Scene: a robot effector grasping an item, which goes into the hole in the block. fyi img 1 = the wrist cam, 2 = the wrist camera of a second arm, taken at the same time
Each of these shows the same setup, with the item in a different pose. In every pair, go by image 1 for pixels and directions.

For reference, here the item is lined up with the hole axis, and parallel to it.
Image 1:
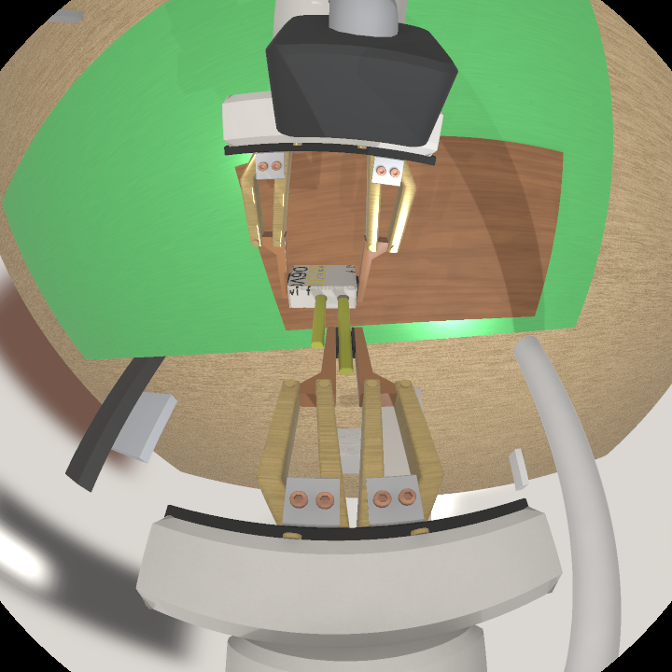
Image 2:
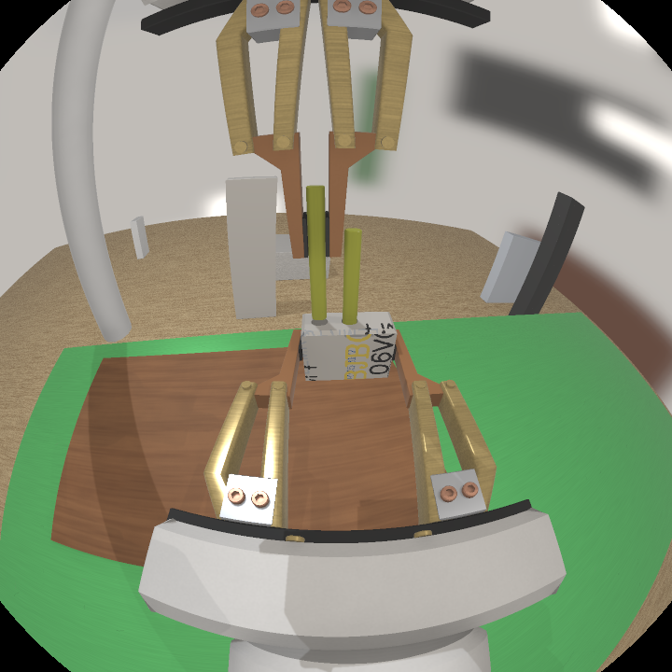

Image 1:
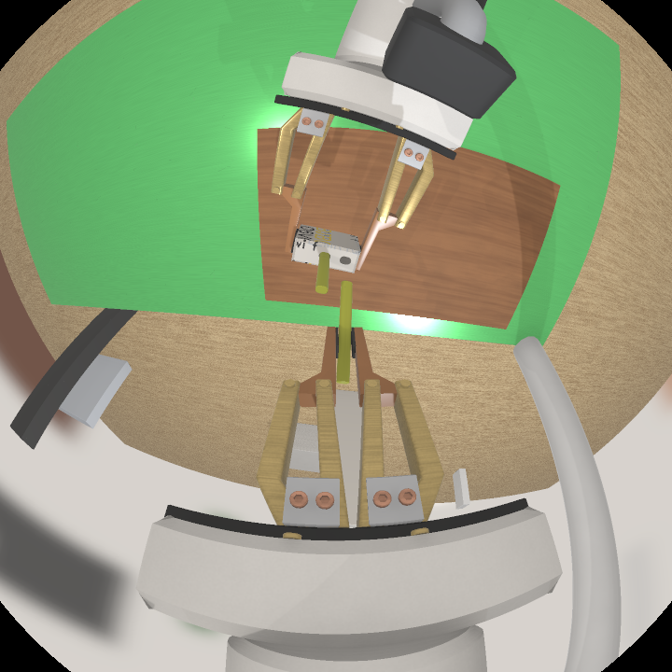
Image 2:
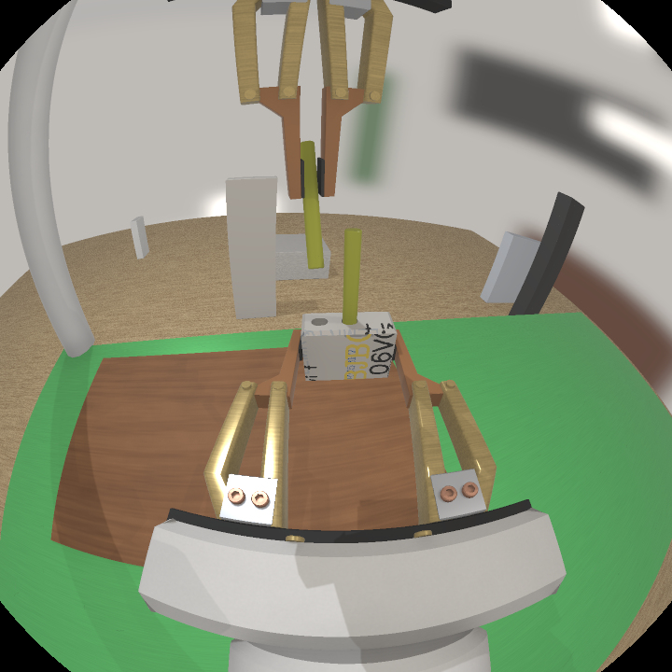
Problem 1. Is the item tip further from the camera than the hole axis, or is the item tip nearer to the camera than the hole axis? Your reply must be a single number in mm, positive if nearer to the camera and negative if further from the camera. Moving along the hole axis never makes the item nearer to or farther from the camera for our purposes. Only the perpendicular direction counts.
-2.5
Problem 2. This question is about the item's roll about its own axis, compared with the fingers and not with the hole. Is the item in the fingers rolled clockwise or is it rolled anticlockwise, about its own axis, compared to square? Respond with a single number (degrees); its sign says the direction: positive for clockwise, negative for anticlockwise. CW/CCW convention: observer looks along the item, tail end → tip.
+16
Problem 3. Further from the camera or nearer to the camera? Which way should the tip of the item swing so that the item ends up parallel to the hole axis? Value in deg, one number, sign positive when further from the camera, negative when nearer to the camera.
+28
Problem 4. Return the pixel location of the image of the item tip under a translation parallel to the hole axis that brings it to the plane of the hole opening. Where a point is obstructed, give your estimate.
(345, 263)
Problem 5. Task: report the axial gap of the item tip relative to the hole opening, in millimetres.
29.4 mm

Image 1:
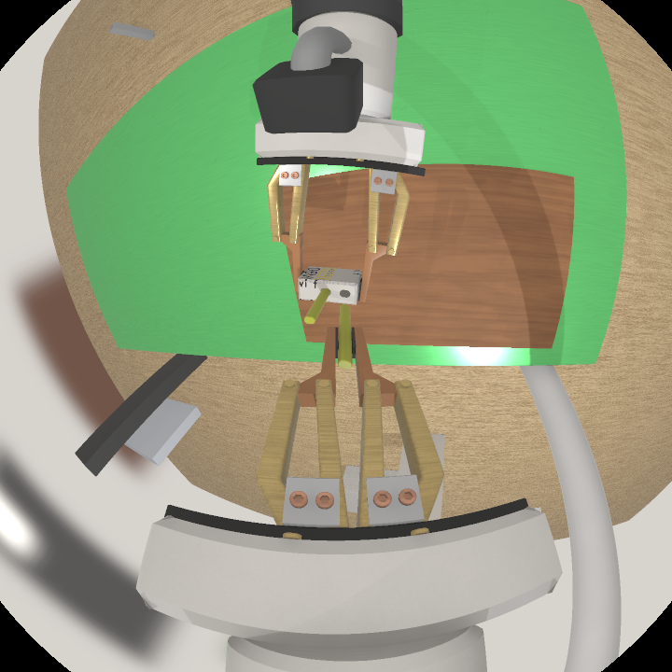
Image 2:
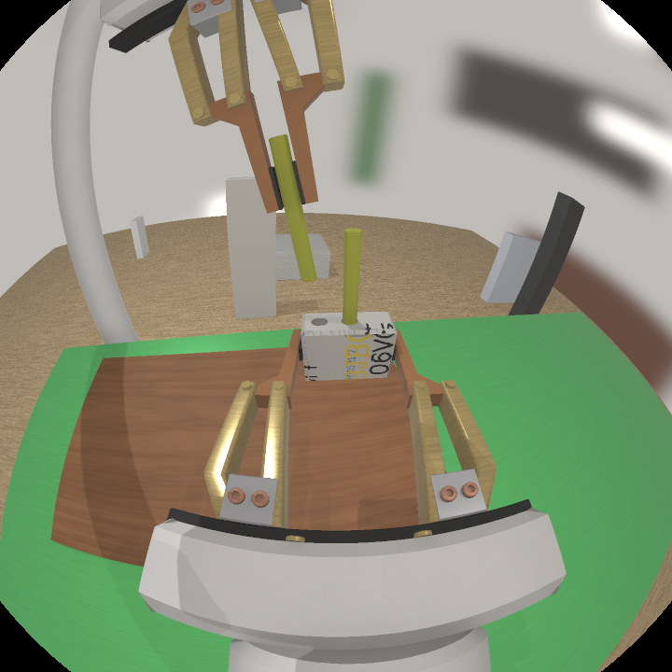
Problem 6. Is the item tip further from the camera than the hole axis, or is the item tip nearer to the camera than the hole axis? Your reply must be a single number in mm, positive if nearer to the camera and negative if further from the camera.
+1.3
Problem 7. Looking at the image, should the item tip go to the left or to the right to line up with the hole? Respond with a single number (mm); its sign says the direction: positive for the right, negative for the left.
-3.8
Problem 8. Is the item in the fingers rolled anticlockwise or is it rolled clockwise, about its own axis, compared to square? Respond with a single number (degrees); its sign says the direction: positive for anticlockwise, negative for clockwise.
-19
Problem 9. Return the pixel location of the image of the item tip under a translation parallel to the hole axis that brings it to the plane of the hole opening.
(349, 294)
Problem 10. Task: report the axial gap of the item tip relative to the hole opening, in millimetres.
25.0 mm

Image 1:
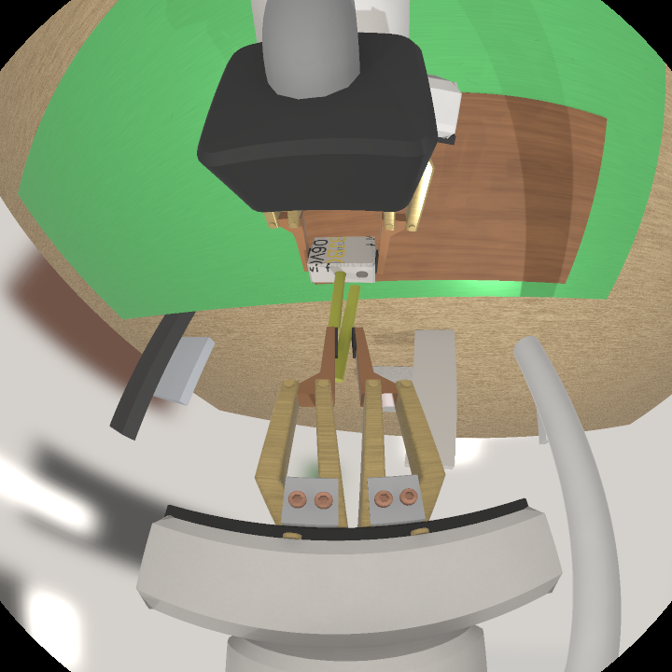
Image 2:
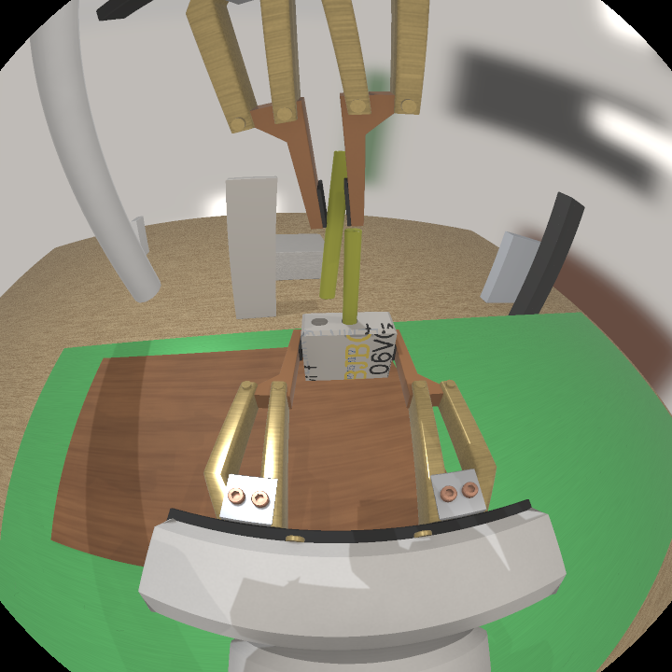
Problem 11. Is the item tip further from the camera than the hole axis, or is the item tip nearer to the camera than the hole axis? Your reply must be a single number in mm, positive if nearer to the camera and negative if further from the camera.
+4.2
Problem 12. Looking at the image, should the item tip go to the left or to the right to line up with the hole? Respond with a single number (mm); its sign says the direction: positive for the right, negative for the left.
+4.3
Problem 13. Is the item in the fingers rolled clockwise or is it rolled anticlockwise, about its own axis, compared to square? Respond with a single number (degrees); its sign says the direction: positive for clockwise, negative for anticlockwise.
-26
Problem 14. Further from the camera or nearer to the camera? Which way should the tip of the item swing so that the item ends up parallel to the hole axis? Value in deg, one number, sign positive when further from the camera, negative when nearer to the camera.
+7
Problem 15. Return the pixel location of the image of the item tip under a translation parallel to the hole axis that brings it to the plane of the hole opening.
(356, 269)
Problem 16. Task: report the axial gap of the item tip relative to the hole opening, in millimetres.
17.6 mm

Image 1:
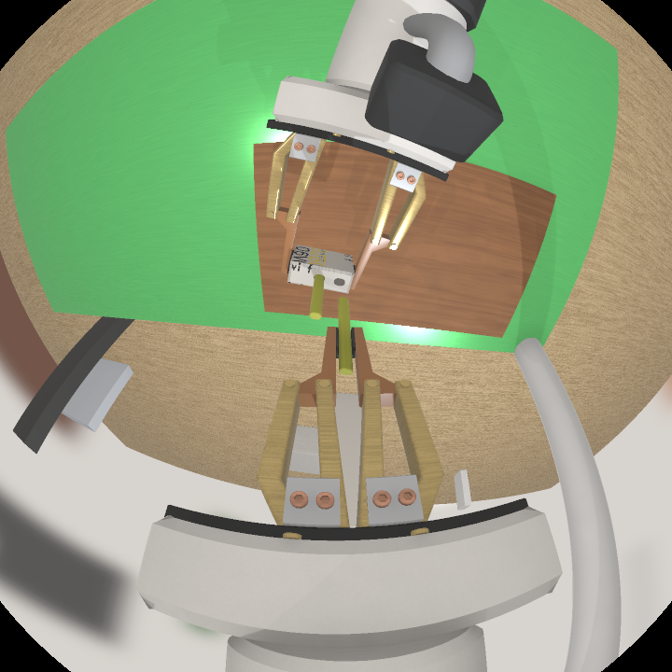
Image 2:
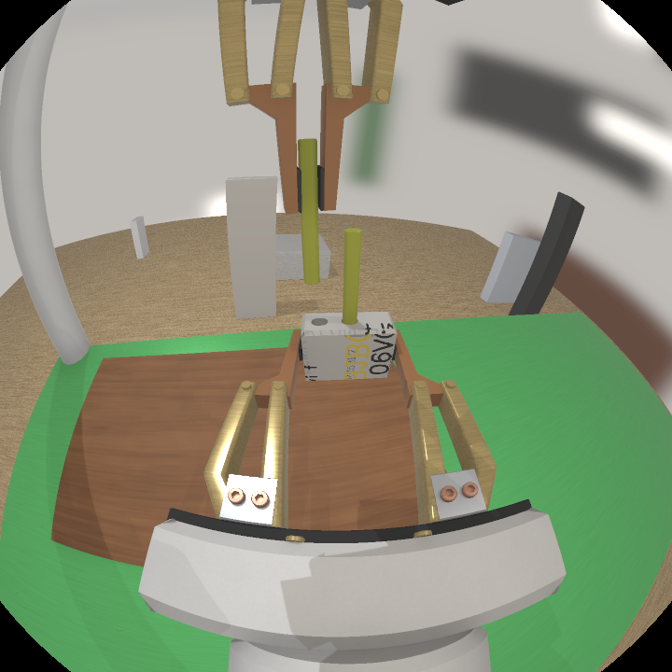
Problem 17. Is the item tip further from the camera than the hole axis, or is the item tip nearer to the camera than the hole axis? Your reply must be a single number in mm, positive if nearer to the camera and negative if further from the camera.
-2.1
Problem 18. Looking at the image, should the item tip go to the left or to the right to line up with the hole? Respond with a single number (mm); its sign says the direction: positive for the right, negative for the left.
-2.4
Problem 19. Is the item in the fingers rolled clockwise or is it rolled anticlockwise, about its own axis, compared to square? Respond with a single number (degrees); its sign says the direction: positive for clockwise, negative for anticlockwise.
+20
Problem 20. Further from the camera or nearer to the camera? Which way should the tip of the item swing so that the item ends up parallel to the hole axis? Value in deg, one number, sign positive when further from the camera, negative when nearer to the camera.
+1
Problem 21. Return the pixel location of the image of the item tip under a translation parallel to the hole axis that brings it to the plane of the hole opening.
(342, 284)
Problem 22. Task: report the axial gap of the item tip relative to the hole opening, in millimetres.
22.5 mm

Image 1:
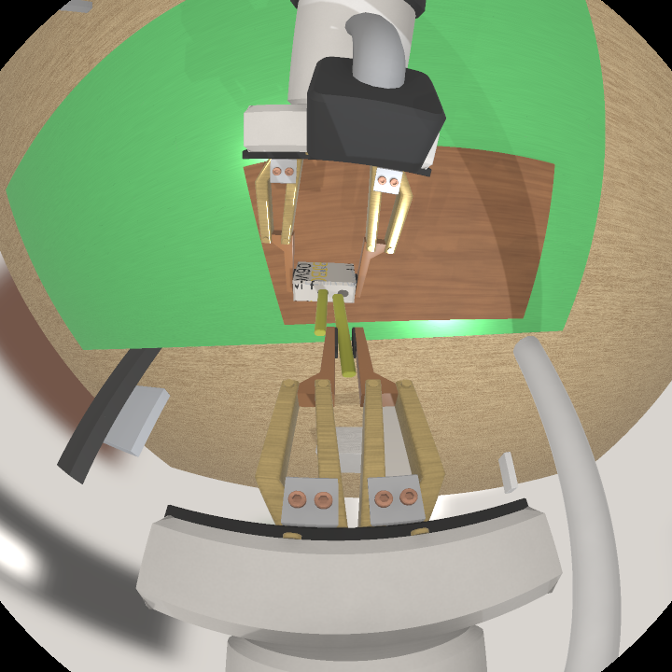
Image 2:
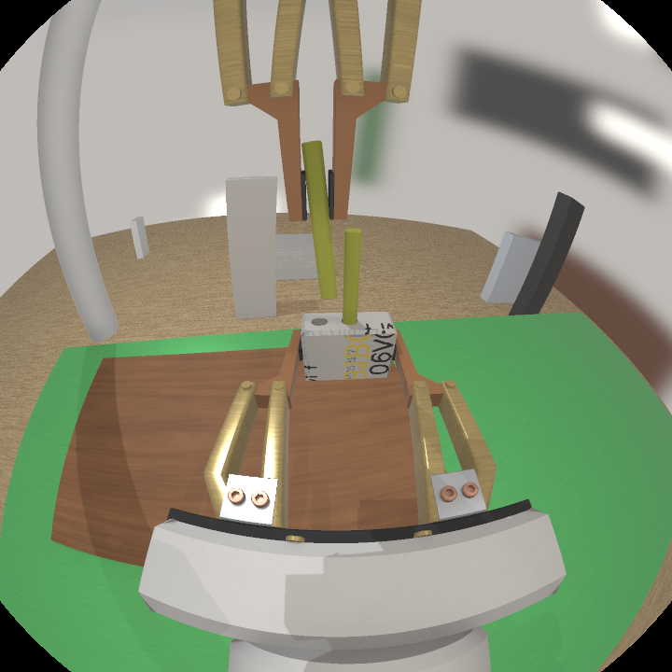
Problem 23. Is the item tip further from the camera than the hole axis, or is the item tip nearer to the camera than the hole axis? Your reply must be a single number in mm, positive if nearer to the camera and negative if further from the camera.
+11.1
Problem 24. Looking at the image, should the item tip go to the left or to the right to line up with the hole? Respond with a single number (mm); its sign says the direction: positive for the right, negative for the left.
+4.0
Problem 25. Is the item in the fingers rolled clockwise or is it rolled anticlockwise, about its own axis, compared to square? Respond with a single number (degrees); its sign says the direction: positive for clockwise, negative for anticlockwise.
+6
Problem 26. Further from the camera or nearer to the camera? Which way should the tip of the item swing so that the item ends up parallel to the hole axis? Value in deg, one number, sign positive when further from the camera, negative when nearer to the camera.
+6
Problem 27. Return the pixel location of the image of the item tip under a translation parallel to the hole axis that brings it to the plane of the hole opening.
(337, 281)
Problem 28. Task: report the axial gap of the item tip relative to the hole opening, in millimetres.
21.5 mm
